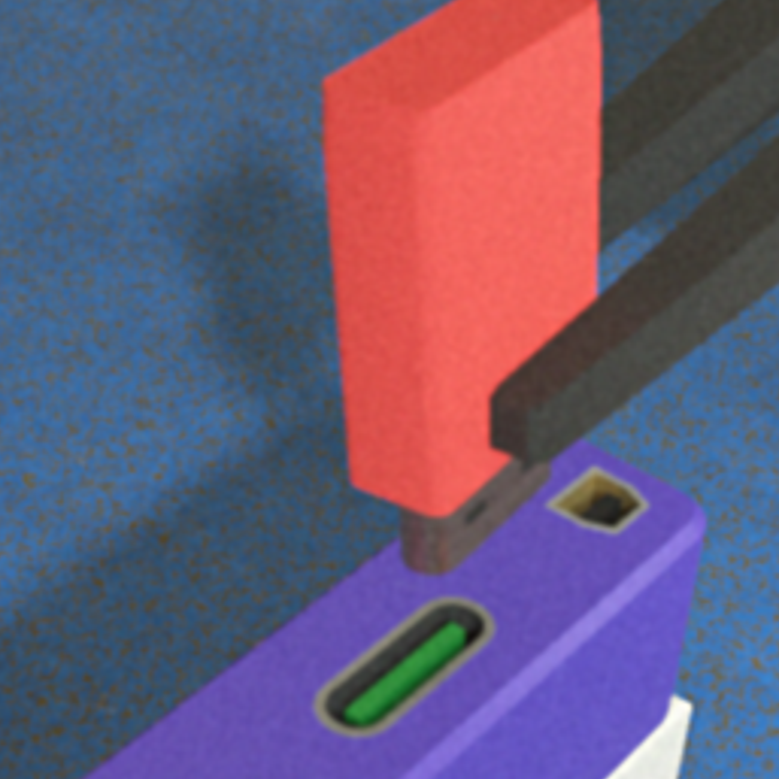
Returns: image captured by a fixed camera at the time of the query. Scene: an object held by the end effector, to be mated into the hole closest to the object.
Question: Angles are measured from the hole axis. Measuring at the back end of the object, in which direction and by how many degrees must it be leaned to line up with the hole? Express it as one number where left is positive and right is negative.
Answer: -5°
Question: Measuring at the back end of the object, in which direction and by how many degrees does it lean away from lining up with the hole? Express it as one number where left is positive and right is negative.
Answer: +5°
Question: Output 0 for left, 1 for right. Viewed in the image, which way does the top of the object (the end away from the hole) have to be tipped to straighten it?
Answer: 1
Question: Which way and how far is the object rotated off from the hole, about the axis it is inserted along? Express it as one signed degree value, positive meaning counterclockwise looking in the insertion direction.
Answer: +4°
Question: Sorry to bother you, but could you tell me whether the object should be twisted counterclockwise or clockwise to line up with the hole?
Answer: Clockwise
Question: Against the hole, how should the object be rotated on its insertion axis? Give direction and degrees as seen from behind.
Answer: Clockwise 4°
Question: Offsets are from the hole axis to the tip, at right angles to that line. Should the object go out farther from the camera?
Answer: No
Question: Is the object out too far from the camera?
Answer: Yes
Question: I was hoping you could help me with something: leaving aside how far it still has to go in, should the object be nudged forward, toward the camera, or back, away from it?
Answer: forward
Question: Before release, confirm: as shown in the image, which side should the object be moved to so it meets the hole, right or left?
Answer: Left
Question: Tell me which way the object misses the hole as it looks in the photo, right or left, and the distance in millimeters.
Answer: Right, 7 millimeters
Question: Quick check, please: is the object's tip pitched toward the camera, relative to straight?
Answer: Yes
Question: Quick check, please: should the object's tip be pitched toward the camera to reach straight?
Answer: No
